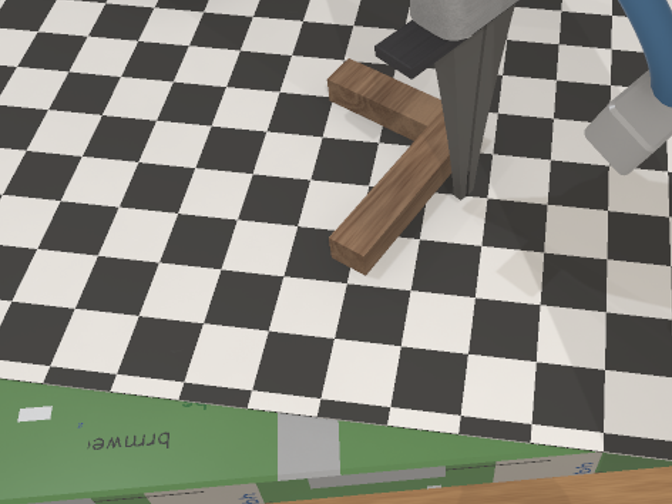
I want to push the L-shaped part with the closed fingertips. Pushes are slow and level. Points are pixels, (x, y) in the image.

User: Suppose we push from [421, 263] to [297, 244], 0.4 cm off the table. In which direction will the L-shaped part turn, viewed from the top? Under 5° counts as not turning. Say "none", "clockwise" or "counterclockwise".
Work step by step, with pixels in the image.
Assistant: In the image, it goes mostly left.
The center of mass is at [400, 152]. Projected to the push's height, it's at [400, 157].
The push's line passes below the center of mass.
Pushing left, below the center of mass, turns it clockwise.
Answer: clockwise
